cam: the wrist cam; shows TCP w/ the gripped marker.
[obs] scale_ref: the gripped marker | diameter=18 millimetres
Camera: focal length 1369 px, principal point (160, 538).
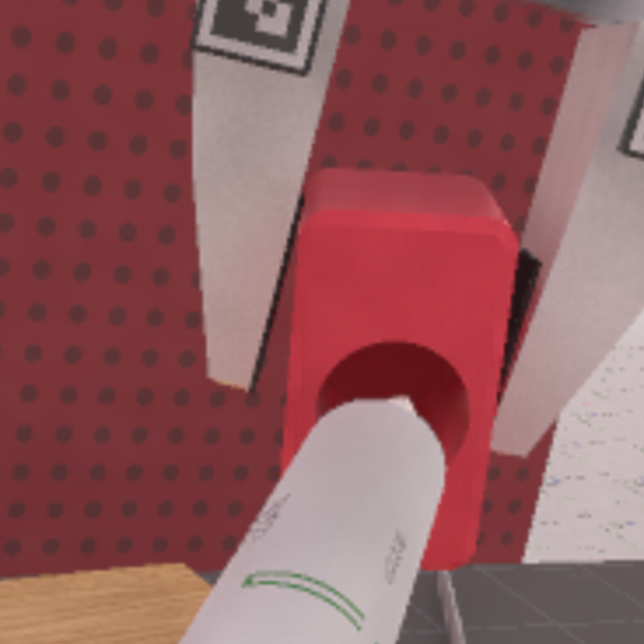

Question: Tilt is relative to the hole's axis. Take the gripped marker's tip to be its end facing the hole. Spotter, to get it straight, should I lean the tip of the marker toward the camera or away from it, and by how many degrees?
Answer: Toward the camera, 3°
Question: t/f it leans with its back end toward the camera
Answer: true
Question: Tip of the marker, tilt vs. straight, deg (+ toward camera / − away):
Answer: -3°
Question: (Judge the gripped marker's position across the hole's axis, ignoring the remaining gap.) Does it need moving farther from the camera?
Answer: Yes.
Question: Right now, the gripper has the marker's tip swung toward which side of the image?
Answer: Right
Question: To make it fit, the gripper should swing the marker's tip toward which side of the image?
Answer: Left
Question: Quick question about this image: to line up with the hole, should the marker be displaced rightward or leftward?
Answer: It should be displaced leftward.
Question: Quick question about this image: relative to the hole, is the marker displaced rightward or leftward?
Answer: It's displaced rightward.
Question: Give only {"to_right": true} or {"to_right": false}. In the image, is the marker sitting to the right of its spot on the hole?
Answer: {"to_right": true}
